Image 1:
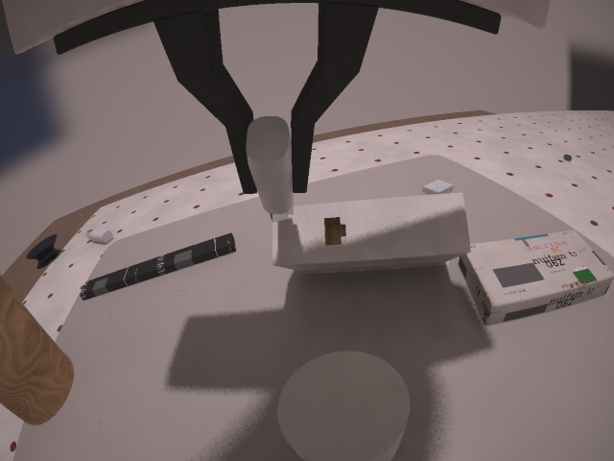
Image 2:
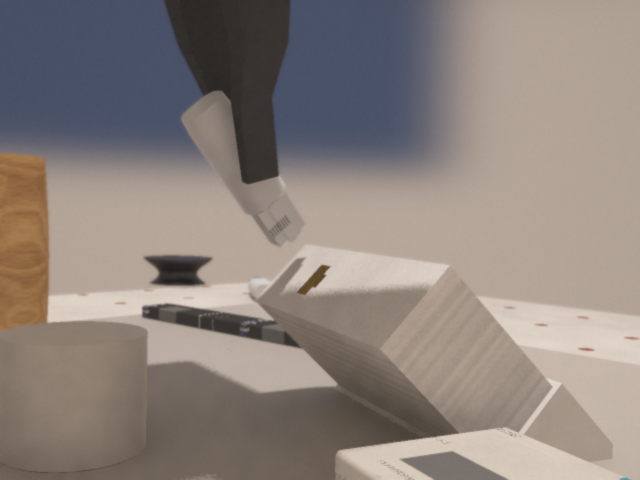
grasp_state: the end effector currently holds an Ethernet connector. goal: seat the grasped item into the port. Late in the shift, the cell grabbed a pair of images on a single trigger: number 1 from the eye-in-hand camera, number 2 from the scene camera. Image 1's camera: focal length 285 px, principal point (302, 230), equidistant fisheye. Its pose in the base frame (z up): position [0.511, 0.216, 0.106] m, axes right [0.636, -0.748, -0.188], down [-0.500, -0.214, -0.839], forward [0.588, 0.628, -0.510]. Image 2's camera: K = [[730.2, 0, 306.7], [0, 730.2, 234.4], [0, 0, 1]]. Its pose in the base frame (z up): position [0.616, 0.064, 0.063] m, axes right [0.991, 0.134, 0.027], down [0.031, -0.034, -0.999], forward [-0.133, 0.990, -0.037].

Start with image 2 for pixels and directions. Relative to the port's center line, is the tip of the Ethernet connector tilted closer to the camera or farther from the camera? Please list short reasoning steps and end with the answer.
If it were straight, the Ethernet connector would be seen about 73° from end-on
It's seen about 60° from end-on
Its tail end leans 73 - 60 = 13° closer to the camera, so its tip points farther from the camera
=> Farther
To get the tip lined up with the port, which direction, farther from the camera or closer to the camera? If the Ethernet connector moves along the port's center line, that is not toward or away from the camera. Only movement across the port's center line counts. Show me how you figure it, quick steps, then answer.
Image 2: tip at (288, 233), port at (313, 279)
Image 1: tip at (280, 209), port at (332, 231)
Let g be the gap along the axis, d the offset away from image 2's camera, and s the offset to the right in image 2
s ≈ 4.0 mm
In image 2 it looks 16.5 mm out along the axis: 0.93 g + 0.36 d = 16.5
In image 1 it looks -11.7 mm across the axis (right is positive): -0.68 d + 0.73 s = -11.7
Solving: g = 9.4 mm, d = 21.5 mm
=> Closer
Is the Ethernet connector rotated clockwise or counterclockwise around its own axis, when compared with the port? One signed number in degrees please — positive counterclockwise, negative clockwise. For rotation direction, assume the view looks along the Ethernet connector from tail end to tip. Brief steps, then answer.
Across its tip, its midline runs from (275, 245) to (300, 222)
Matched to the port, that would run from (275, 245) to (300, 222)
So it's rolled about 0°
=> 0
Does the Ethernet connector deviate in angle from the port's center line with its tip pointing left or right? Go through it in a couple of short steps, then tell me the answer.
Tip at (288, 233)
50 mm back along its center line: (205, 110)
If it were straight, that would be at (181, 118)
The difference has a component of 22.1 px right
At about 3.36 px/mm, that's 22.1 / 3.36 = 6.6 mm
Its tail end leans asin(6.6 / 50) = 8° that way, so its tip points left
=> Left
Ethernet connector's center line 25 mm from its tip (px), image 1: (275, 183)
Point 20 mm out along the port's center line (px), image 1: (324, 220)
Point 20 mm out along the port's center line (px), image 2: (269, 233)
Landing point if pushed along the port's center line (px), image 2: (306, 253)
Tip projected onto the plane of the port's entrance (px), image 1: (287, 214)
